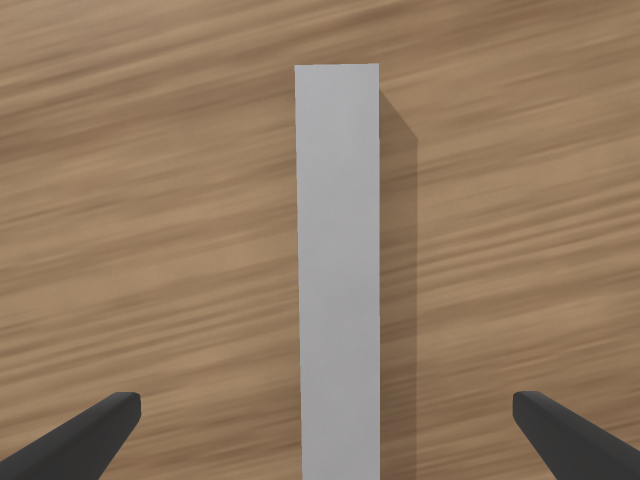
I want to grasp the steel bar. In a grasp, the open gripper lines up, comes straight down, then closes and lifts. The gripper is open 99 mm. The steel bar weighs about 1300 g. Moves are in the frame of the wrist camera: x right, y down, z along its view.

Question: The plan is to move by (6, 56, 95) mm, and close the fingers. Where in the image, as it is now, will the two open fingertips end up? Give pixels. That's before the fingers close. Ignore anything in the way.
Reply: (232, 449) and (440, 449)

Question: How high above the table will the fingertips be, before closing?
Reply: 13 mm

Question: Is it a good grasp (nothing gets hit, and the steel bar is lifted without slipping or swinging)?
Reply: No.
